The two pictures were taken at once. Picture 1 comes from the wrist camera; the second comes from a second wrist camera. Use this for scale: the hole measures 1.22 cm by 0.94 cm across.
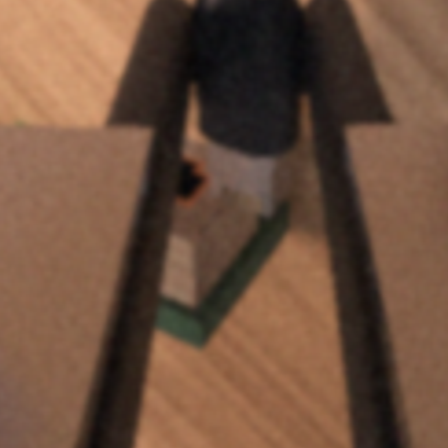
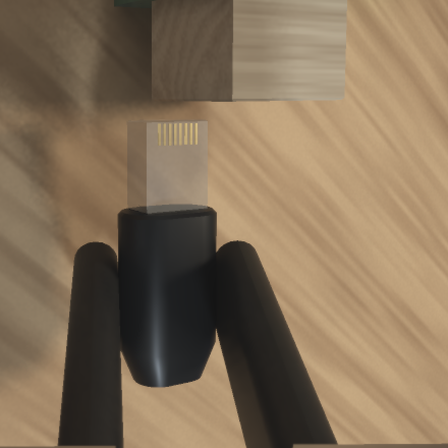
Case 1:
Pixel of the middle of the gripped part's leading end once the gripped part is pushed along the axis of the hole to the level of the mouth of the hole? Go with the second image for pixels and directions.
[167, 101]

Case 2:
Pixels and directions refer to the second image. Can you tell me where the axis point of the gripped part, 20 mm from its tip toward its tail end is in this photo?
[167, 239]

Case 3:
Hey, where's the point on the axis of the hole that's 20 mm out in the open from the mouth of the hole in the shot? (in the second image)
[243, 213]

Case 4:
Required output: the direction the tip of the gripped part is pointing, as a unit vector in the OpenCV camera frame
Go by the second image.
[-0.01, -1.00, -0.10]

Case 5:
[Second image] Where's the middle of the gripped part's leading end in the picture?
[167, 119]

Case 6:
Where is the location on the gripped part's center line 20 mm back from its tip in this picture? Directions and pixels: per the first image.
[248, 106]

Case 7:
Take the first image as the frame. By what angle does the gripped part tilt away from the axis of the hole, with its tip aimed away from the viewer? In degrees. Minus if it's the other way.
0.7

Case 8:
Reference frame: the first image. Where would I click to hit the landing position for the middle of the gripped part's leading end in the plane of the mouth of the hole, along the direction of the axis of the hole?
[248, 207]

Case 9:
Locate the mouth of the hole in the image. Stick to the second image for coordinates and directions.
[244, 100]

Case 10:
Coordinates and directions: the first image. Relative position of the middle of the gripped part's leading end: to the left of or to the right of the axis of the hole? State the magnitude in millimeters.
13.6 mm right

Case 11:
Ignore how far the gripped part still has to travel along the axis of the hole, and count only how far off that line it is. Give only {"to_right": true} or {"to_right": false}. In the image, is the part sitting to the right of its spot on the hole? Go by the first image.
{"to_right": true}

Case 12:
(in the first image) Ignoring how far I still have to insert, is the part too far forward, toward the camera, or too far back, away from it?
It's too far forward.

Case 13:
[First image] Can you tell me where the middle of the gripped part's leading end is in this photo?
[248, 195]

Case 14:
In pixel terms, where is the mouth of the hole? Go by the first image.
[169, 178]

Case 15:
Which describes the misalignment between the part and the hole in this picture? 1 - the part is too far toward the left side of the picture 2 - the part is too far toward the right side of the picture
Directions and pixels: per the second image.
1

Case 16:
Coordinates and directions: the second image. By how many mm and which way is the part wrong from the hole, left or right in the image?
13.0 mm left
